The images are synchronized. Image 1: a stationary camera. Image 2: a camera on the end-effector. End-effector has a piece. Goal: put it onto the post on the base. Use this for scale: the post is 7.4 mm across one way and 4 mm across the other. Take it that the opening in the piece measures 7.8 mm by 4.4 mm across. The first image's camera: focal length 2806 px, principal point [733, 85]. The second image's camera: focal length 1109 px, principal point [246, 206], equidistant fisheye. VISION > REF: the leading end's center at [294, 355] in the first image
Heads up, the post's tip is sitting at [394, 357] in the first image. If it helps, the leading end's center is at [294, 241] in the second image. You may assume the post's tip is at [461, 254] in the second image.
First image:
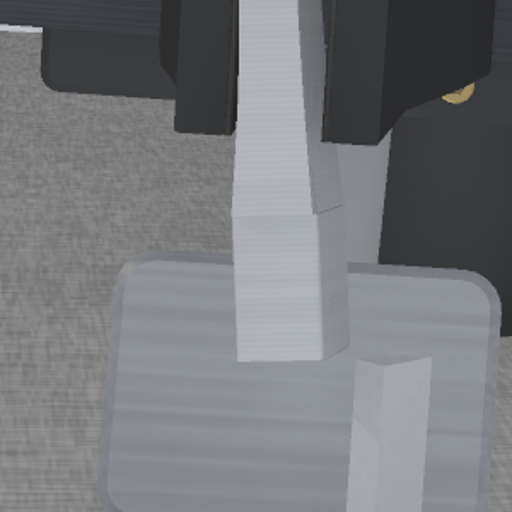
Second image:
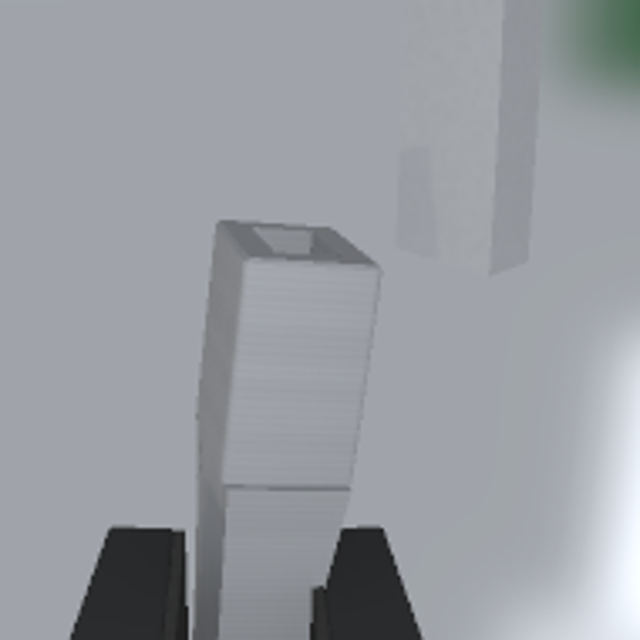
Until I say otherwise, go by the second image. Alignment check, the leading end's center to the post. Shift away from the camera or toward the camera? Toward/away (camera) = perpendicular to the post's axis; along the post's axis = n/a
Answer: toward
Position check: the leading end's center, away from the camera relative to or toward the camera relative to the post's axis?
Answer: away
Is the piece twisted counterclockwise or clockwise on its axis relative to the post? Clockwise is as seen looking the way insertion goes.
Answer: counterclockwise
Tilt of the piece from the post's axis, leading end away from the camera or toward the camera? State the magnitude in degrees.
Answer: 7 deg away
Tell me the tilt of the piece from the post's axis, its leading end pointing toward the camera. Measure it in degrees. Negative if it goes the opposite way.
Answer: -7
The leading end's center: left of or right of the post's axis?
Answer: left
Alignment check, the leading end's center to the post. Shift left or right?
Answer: right
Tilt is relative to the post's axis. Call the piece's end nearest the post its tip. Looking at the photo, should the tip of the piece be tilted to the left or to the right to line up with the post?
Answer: To the left.
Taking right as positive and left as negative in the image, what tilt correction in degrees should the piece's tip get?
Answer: -5°
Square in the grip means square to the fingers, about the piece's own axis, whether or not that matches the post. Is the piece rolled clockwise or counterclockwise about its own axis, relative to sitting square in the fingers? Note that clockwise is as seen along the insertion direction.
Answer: clockwise
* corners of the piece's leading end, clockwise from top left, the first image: [235, 364], [267, 348], [351, 346], [323, 362]
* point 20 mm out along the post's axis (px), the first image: [407, 170]
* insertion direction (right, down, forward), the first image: [-0.08, 0.99, 0.13]
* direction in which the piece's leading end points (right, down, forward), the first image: [0.03, 1.00, 0.04]
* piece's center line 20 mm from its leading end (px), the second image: [261, 514]
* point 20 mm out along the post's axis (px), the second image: [439, 532]
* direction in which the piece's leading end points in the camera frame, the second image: [0.11, -0.98, -0.17]
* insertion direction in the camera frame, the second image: [0.00, -0.96, -0.27]
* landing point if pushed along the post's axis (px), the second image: [294, 224]
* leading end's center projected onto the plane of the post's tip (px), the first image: [294, 366]
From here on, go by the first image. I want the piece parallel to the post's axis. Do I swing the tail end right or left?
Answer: right
